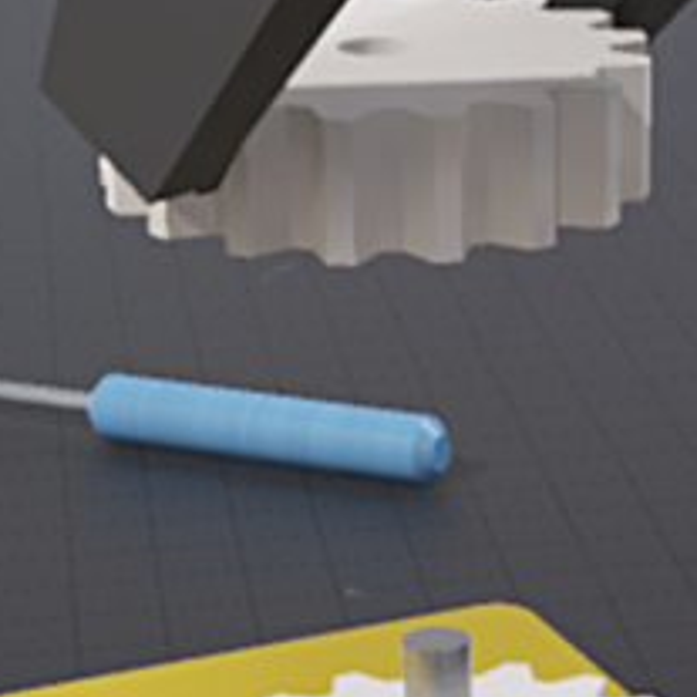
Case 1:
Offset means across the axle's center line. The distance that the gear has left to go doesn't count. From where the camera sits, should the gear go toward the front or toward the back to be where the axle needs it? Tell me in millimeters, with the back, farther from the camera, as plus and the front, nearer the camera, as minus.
-2.1 mm
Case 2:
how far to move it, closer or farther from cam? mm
closer, 2.1 mm
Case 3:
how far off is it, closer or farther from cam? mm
farther, 2.1 mm
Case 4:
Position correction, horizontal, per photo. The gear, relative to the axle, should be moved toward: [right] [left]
Right
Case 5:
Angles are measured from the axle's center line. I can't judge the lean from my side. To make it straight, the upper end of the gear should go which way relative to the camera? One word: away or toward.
away
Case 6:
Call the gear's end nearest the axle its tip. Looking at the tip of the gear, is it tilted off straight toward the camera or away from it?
Away
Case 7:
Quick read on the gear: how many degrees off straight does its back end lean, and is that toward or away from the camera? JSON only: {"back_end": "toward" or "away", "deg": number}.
{"back_end": "toward", "deg": 3}
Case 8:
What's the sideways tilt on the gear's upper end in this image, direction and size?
Right, 2°
